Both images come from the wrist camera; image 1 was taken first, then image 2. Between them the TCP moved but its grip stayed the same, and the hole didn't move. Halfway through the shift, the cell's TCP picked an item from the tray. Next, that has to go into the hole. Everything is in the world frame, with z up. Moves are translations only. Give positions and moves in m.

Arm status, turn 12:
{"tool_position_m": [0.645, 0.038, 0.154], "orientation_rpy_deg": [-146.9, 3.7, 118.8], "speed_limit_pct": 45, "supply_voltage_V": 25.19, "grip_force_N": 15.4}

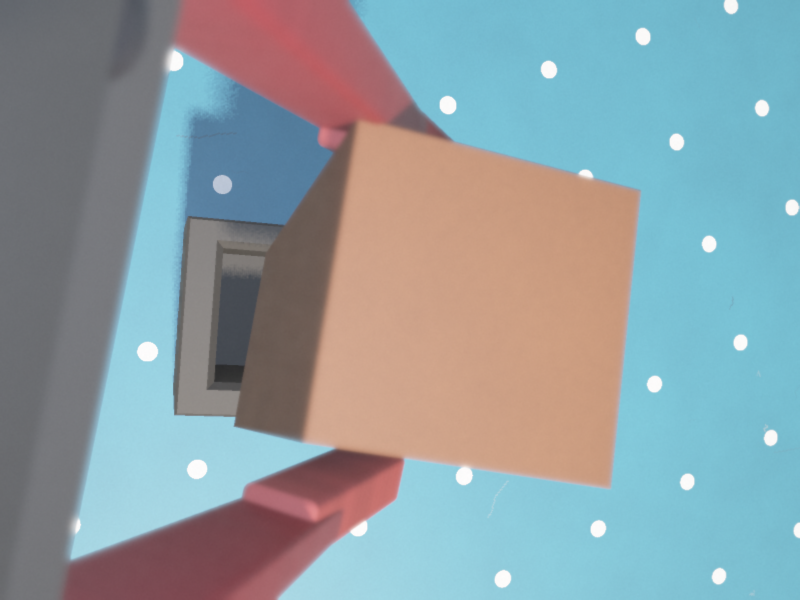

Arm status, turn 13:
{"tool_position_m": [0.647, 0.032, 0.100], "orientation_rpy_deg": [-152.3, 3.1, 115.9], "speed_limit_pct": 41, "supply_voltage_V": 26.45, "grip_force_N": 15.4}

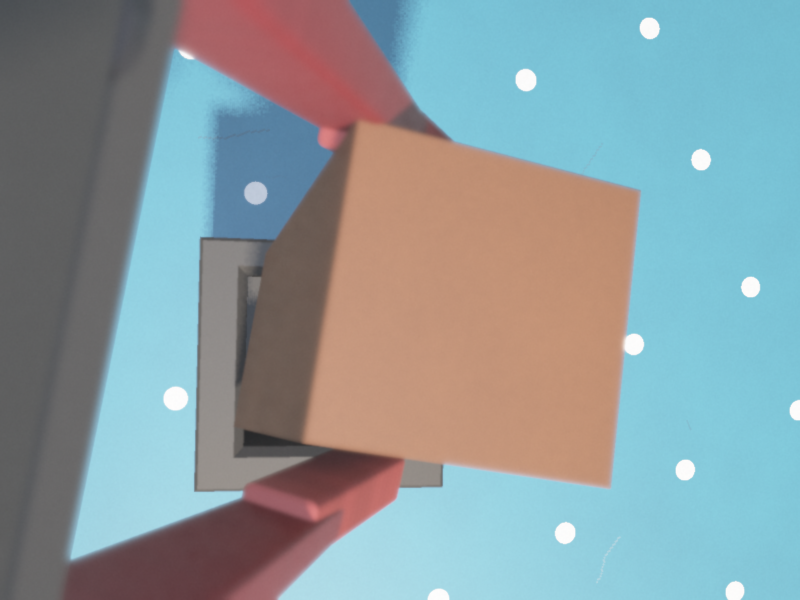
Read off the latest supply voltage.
26.45 V
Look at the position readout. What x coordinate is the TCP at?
0.647 m
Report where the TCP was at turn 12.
[0.645, 0.038, 0.154]
